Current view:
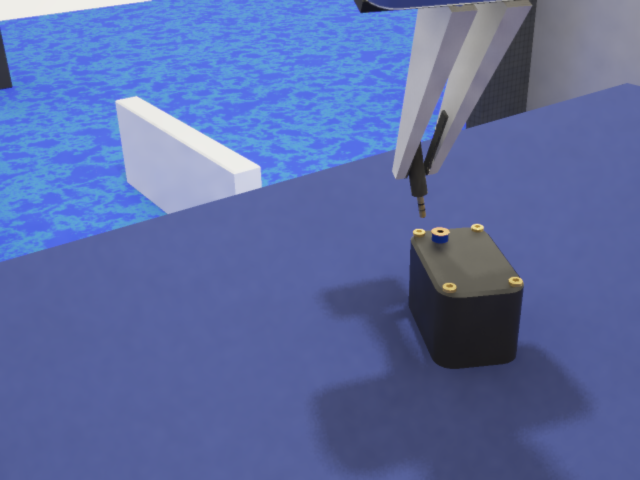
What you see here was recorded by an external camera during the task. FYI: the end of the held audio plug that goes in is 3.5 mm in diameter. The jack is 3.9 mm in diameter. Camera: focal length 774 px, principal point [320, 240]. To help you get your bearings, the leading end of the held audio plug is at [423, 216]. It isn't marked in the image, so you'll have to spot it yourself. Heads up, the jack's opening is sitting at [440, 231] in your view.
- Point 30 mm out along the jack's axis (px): [443, 179]
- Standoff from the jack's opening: 7.5 mm
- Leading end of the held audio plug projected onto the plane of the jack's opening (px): [422, 229]
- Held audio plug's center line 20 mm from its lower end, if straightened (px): [424, 181]
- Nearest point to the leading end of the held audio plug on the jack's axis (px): [440, 218]
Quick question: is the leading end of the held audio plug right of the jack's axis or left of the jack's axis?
Left
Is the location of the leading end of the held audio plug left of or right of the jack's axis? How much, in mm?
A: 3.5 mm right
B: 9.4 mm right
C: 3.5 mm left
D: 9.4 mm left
D
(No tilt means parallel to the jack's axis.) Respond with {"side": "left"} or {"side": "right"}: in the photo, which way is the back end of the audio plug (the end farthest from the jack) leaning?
{"side": "left"}
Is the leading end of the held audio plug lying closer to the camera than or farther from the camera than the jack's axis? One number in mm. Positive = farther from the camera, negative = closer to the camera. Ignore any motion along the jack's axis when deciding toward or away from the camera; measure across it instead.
+1.3
